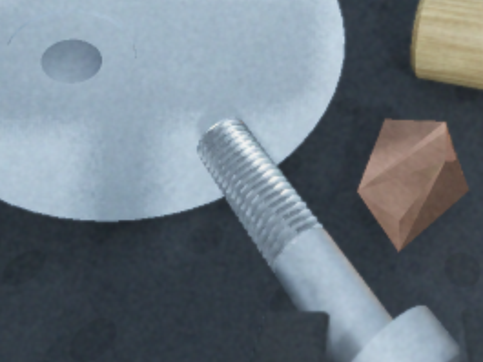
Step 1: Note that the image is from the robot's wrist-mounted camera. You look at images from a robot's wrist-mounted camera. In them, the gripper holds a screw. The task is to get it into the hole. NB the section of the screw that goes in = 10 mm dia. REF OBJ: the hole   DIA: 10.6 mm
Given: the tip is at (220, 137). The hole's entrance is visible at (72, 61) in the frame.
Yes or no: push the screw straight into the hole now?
No. Tilt the screw's back end 21° left, pivoting on its tip. Move the screw 27.4 mm left and 3.9 mm towards the camera. Then push it straight in.
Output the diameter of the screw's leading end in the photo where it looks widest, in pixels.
55
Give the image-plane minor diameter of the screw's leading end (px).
31
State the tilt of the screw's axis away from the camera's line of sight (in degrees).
51
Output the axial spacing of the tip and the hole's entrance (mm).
21.0
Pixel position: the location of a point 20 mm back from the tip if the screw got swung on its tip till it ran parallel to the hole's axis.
(230, 223)
